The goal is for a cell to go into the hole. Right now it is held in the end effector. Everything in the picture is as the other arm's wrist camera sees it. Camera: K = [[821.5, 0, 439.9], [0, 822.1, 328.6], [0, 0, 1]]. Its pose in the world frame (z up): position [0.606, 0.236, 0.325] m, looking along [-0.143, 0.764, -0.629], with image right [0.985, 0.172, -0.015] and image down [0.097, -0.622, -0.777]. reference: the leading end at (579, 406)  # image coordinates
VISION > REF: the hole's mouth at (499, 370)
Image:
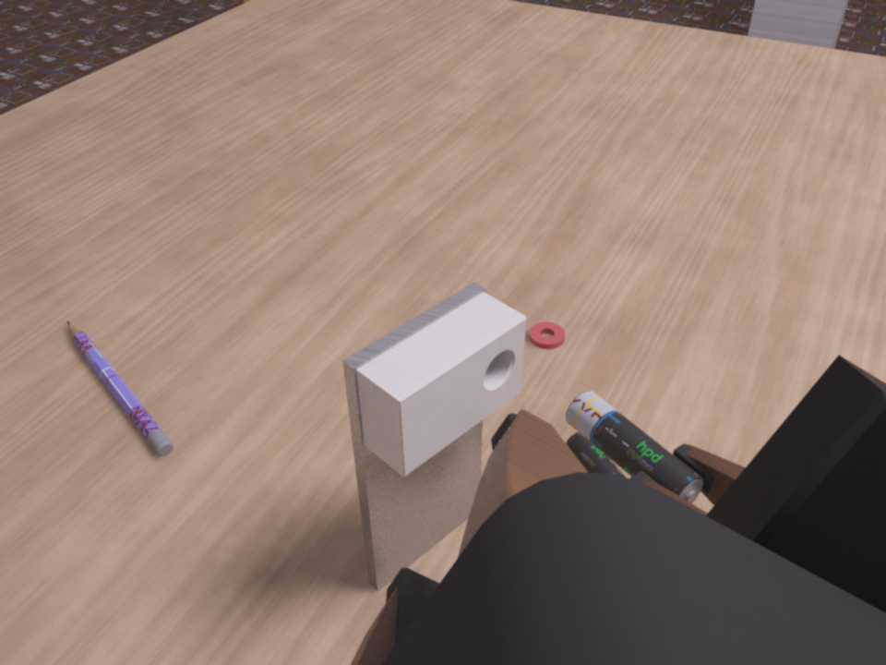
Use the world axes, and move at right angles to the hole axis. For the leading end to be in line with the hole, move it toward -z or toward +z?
-z

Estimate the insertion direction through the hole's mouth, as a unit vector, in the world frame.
[-0.81, 0.59, 0.00]

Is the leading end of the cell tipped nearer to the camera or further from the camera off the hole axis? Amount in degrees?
5.8° further

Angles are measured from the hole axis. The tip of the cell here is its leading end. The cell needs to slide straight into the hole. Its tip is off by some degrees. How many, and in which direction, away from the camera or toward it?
5.8 degrees, away from the camera.

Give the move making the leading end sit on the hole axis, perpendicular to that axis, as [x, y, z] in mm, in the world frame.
[-1.9, -2.5, -3.2]

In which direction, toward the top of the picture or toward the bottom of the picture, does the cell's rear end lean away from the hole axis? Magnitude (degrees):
6.2° down
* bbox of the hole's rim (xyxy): [485, 352, 513, 387]
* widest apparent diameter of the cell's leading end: 40 px
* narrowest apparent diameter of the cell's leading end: 20 px
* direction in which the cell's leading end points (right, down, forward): [-0.58, -0.50, 0.64]
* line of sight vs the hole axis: 60.5°
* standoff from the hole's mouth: 36 mm
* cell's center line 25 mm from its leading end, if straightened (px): (638, 443)
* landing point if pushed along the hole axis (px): (505, 359)
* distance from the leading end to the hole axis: 5 mm
